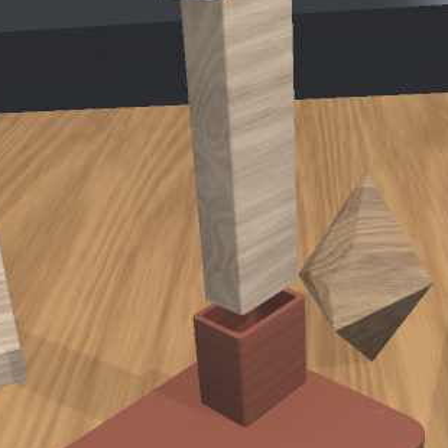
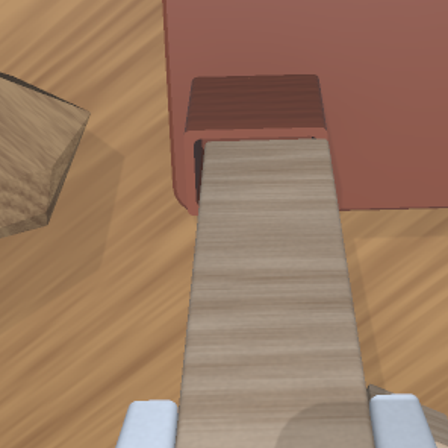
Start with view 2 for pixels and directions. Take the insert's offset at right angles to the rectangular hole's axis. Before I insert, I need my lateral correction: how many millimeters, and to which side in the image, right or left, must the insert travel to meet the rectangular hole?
2 mm, left
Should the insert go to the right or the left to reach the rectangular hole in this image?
The left
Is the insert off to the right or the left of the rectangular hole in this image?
The right
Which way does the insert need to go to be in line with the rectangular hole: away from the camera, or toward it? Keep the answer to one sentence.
It needs to go away from the camera.
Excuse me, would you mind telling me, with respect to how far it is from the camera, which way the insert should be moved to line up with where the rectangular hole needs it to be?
Farther from the camera
